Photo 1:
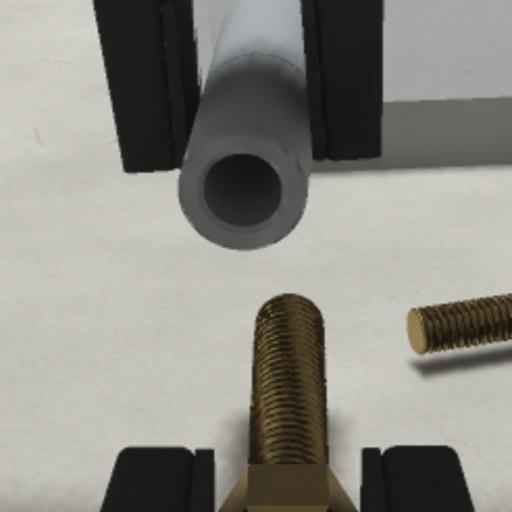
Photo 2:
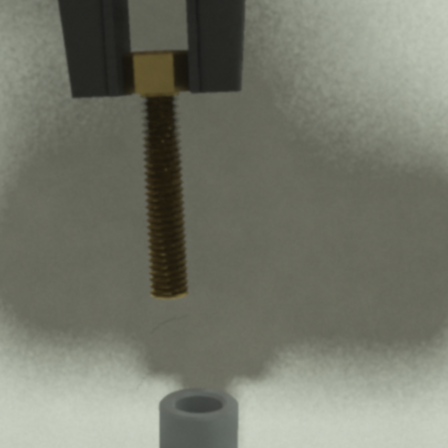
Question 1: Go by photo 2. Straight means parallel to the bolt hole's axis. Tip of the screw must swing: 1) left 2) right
1
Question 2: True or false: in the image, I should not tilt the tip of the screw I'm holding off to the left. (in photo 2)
False
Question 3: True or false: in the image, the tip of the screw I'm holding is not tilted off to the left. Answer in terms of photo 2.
True
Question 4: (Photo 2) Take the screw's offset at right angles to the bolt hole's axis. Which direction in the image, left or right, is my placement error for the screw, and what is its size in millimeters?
Left, 4.4 mm
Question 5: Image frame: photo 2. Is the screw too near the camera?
No
